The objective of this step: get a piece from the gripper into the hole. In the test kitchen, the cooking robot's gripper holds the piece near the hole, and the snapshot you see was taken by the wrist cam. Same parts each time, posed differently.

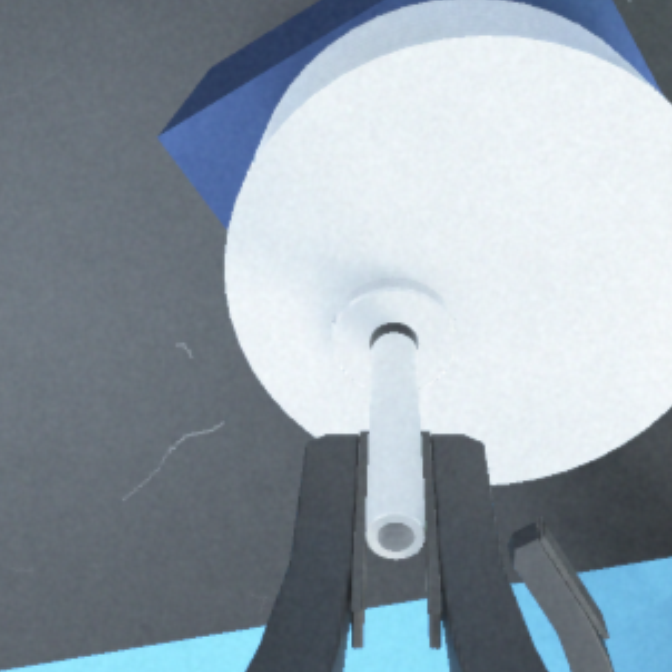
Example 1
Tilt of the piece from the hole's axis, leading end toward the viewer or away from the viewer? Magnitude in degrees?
0°
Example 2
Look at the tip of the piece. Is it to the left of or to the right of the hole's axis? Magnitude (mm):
0.0 mm

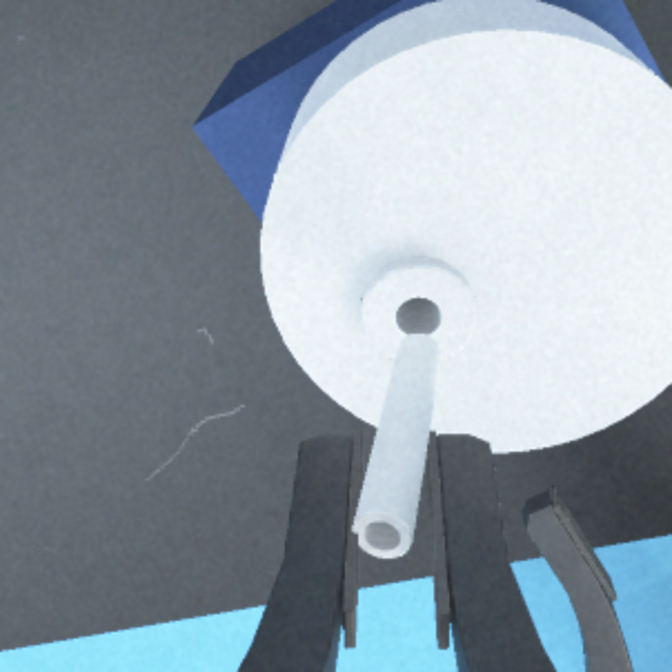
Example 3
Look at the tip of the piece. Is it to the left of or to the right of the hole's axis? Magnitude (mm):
left, 0.1 mm

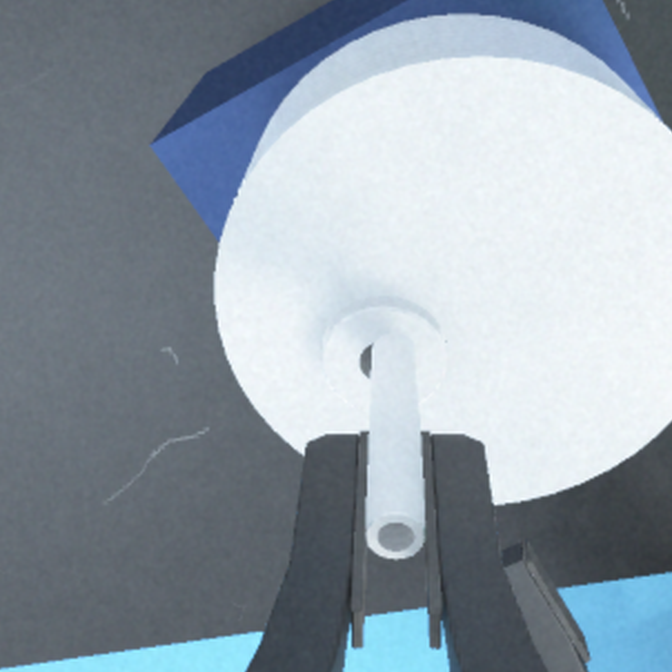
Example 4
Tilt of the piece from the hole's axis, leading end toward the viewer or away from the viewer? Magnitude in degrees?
0°
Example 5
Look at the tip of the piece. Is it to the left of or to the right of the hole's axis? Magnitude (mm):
right, 1.4 mm

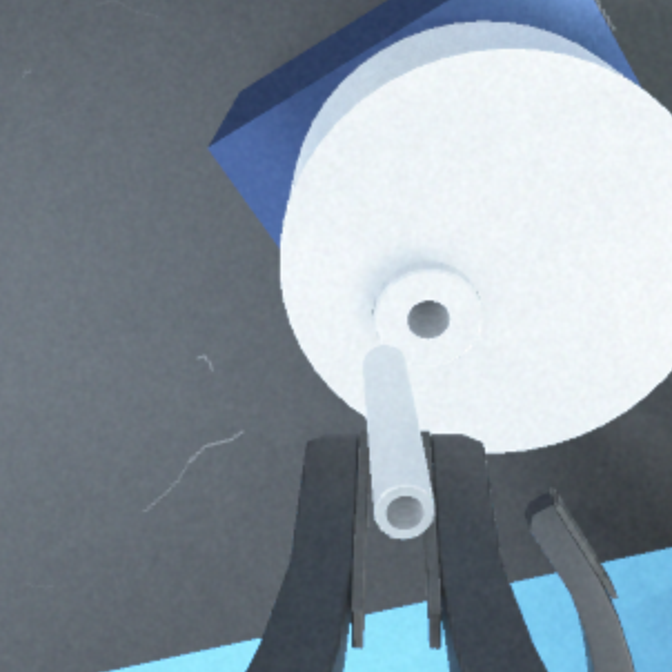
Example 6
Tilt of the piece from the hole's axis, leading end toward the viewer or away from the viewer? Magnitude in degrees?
away, 6°
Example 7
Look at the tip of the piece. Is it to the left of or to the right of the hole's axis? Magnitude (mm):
left, 7.2 mm
